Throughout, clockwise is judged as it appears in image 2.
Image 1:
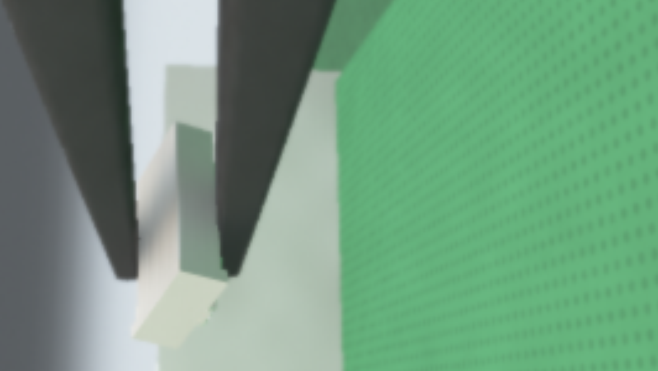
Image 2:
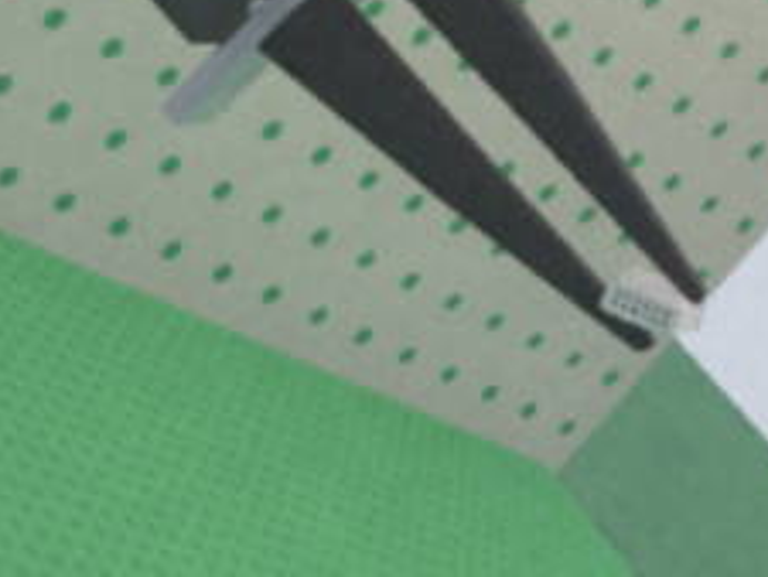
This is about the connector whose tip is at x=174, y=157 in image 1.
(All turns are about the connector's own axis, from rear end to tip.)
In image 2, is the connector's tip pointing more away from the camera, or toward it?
toward
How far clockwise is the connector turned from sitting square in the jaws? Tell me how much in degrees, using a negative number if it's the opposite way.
-24.8
